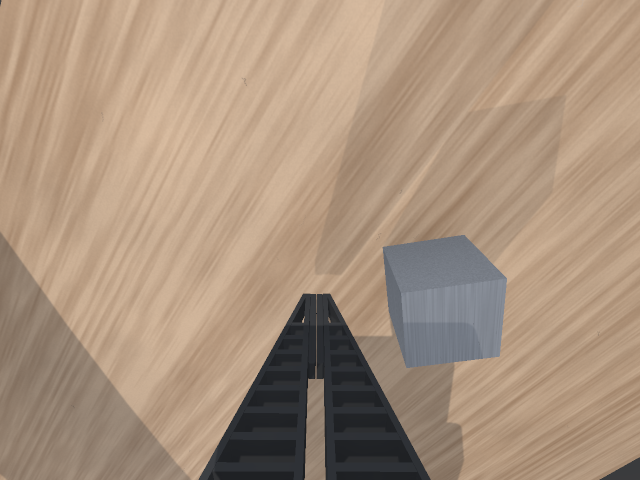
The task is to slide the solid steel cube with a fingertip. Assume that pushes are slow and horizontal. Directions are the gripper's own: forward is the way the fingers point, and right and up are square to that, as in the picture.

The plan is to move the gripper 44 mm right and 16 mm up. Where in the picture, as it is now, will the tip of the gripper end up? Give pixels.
[427, 267]

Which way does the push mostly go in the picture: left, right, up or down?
right

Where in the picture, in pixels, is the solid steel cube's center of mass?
[436, 297]

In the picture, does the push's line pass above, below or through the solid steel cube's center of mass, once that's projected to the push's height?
Above it

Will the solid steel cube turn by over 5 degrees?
Yes

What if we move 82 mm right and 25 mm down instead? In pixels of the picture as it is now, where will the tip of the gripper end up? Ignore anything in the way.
[498, 347]

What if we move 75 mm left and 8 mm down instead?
[139, 316]
